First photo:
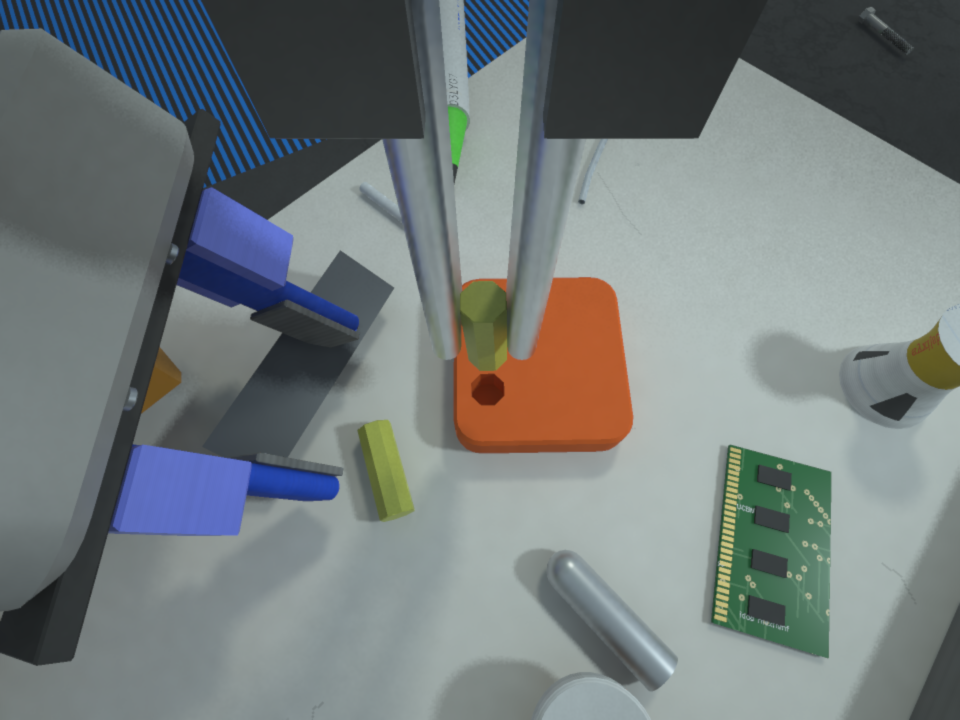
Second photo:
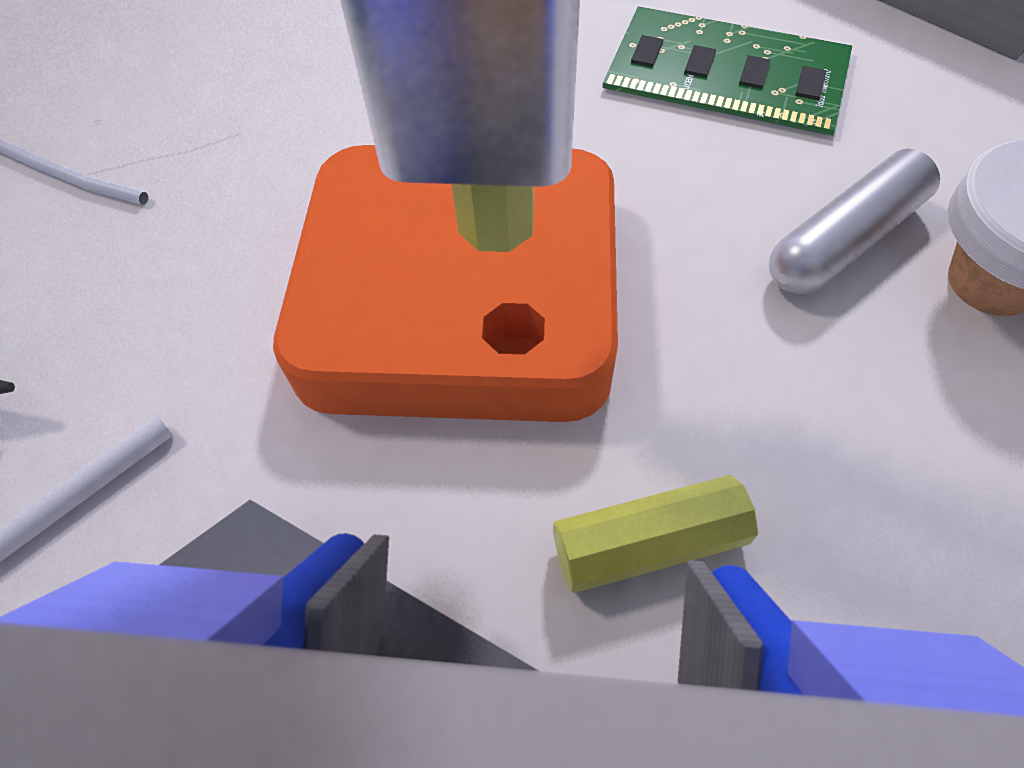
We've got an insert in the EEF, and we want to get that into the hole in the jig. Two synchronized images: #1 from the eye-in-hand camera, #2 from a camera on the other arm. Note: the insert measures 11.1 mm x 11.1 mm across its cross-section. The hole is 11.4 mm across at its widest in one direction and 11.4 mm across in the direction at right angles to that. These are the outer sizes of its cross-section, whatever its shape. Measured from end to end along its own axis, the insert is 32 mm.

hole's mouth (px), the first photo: [487, 389]
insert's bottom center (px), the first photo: [487, 353]
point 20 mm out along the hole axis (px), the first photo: [488, 368]
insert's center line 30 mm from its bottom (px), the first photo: [483, 304]
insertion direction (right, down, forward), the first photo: [0.00, 0.39, 0.92]
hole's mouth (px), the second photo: [513, 328]
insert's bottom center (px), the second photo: [496, 223]
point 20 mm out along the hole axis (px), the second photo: [510, 256]
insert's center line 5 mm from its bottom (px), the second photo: [495, 200]
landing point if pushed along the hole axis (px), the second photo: [503, 328]
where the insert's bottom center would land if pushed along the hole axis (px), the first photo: [487, 384]
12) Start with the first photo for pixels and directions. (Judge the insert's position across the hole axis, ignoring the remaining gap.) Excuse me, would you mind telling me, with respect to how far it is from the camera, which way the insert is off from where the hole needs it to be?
Too far from the camera
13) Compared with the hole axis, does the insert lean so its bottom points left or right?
right
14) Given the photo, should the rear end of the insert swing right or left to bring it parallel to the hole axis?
right
